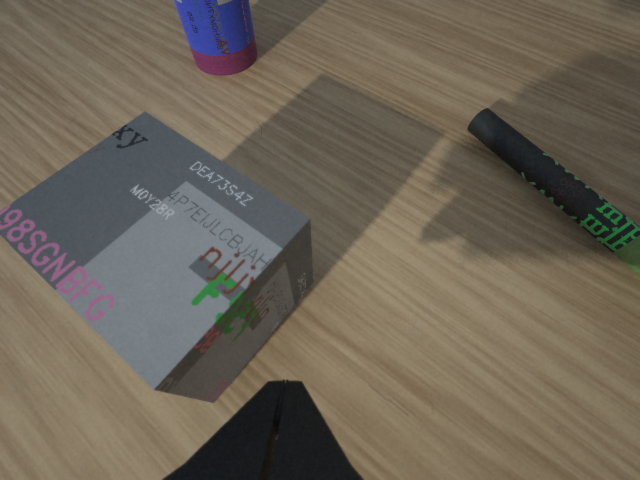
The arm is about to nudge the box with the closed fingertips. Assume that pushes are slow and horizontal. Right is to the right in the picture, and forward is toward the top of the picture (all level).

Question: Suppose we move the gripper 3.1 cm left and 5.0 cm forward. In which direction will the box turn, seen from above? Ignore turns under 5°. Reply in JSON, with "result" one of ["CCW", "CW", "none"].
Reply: {"result": "CCW"}

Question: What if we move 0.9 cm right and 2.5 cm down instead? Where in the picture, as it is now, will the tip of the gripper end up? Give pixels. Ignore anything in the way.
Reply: [316, 393]

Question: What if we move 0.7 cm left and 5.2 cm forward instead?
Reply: [272, 231]

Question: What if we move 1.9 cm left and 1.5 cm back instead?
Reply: [213, 448]
